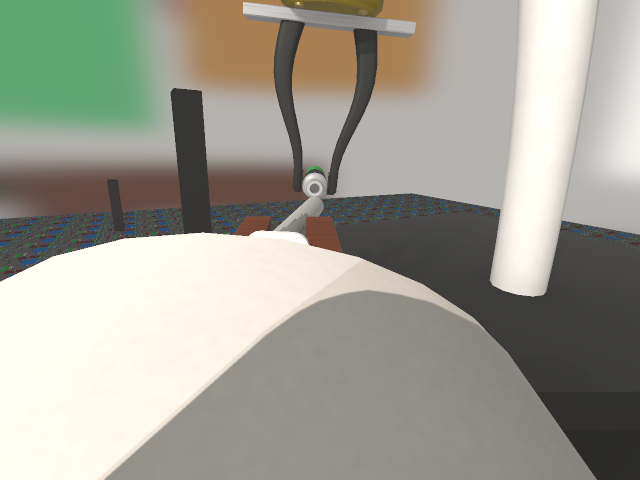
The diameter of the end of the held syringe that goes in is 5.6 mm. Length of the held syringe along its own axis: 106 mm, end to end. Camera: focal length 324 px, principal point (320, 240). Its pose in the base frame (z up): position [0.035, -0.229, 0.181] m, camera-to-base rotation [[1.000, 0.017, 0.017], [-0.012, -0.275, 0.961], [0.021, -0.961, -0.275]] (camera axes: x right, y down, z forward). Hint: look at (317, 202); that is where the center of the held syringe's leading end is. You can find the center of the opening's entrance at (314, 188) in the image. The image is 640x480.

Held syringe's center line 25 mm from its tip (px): (311, 209)
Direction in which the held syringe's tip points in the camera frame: [0.13, -0.27, 0.96]
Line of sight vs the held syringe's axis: 12°
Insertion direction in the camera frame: [-0.01, -0.27, 0.96]
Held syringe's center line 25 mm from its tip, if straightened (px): (318, 210)
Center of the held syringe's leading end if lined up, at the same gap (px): (314, 194)
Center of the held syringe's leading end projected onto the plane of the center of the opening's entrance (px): (317, 194)

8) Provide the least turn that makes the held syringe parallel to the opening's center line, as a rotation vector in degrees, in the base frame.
[0, 0, 8]

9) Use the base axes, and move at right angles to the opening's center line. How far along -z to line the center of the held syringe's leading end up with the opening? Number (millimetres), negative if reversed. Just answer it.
-3.9

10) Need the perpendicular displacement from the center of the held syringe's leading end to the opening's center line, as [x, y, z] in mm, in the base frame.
[-2.0, 0.0, 3.9]

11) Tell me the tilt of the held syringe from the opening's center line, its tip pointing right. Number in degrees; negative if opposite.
8

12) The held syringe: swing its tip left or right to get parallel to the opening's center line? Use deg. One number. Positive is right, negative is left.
-8

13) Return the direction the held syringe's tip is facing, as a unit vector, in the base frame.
[0.14, 0.99, 0.00]

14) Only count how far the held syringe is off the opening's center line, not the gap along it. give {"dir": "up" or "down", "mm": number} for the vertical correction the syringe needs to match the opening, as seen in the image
{"dir": "up", "mm": 4.0}
